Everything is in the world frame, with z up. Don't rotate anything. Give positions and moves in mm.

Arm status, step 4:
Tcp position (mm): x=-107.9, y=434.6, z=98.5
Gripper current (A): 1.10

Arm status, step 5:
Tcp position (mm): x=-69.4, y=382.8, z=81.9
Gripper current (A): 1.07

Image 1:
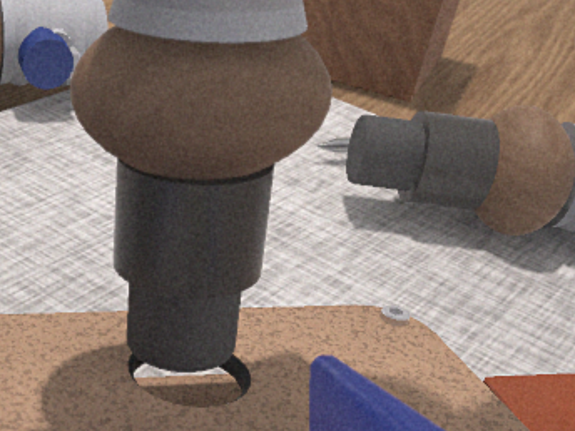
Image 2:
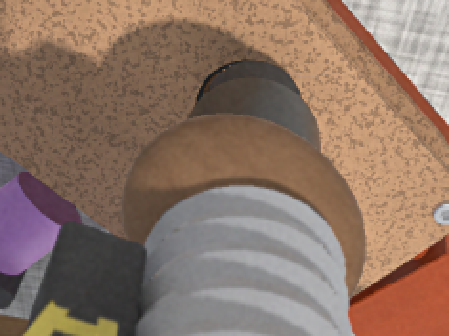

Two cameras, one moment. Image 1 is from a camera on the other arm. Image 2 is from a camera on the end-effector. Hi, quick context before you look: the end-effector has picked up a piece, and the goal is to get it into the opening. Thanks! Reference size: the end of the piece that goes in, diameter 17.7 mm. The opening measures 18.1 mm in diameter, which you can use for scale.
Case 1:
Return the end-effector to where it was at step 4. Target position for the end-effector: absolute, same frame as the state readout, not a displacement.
x=-107.9, y=434.6, z=98.5

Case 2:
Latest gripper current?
1.07 A
